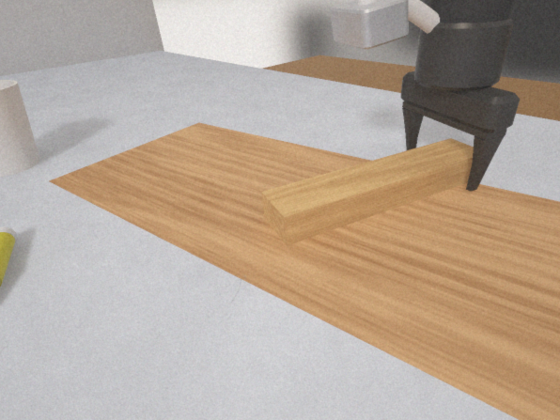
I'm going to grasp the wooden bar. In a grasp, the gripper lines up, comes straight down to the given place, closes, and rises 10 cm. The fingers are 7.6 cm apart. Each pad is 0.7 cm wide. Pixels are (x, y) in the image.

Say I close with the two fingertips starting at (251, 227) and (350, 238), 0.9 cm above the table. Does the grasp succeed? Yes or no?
No
